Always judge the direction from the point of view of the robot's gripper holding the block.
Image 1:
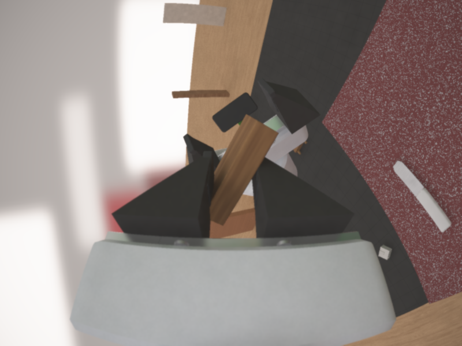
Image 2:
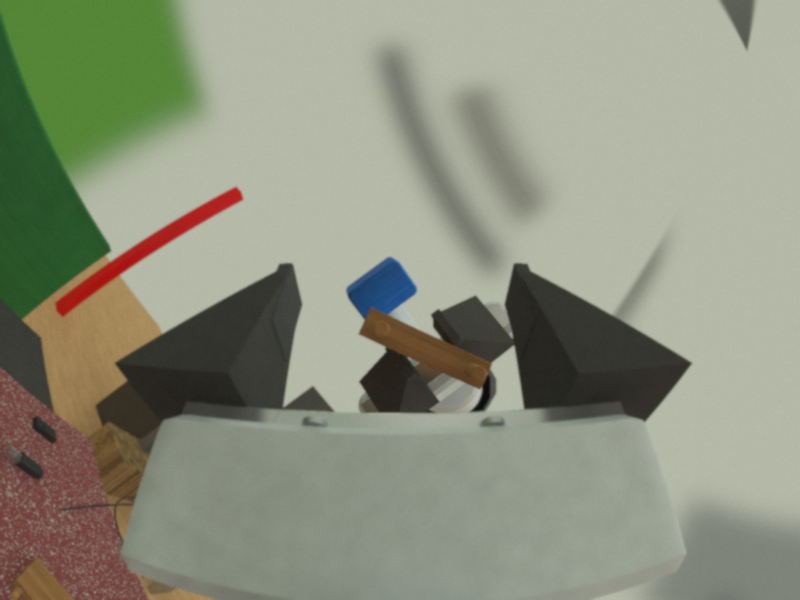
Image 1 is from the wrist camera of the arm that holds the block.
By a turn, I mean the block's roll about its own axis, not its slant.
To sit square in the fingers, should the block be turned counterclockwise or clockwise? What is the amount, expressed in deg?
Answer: Counterclockwise, 29°

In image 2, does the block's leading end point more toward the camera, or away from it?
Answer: Toward
